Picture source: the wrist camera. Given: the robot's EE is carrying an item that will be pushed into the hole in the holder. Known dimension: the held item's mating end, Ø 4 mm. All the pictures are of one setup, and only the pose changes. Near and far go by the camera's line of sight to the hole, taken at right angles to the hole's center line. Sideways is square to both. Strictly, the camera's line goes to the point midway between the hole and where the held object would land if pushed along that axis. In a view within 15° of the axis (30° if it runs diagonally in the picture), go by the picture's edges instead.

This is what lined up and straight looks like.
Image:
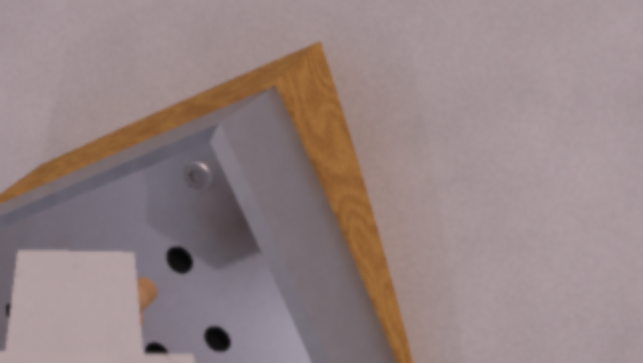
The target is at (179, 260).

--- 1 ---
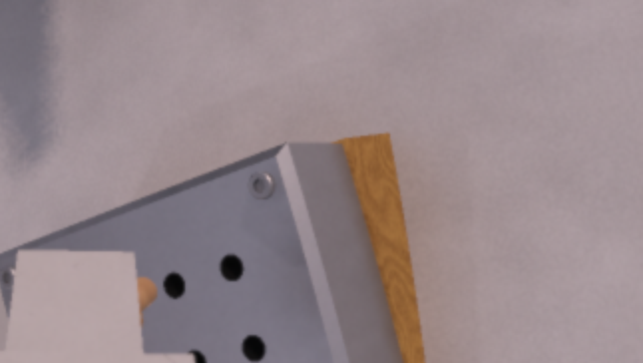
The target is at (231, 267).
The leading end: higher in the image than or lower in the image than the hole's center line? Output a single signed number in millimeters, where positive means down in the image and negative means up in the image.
0.7
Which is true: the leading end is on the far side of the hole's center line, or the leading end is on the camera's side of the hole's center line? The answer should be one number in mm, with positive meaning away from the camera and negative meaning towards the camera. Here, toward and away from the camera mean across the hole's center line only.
-1.5

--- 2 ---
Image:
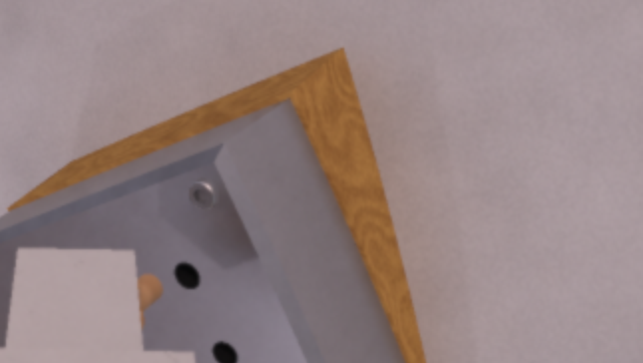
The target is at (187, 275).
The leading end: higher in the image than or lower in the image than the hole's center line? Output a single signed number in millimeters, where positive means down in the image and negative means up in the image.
-2.2
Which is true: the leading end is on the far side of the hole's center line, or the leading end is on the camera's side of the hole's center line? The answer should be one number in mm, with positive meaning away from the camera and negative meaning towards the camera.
-3.0

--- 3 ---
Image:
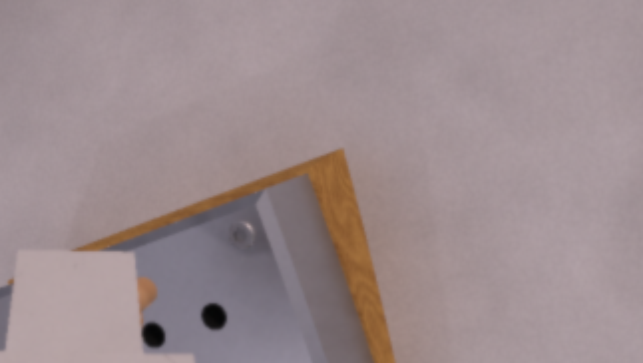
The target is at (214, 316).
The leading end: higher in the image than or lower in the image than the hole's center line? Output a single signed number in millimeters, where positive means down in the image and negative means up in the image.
-8.6

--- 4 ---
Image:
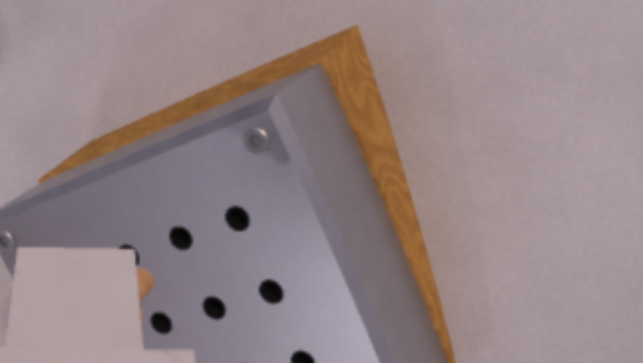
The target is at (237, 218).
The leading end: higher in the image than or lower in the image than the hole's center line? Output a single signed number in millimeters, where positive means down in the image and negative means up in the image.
-2.5

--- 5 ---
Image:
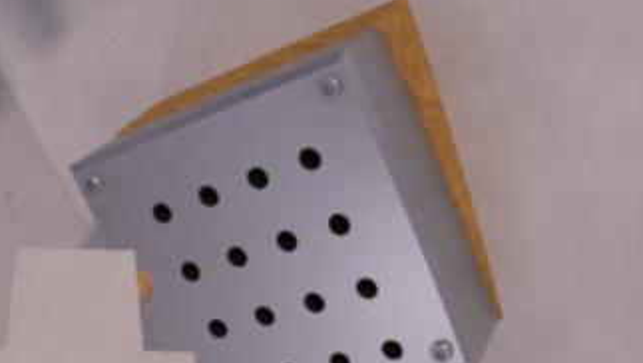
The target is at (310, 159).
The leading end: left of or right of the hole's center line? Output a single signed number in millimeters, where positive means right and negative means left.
-4.0

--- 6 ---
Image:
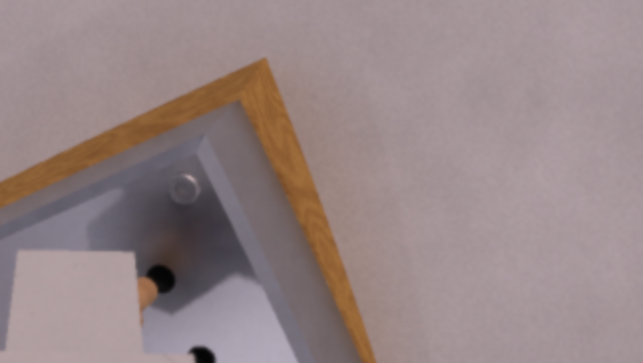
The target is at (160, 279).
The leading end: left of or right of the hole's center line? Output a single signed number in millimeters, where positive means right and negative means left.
-1.1
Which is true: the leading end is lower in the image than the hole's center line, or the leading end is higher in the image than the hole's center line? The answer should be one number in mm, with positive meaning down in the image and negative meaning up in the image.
0.3
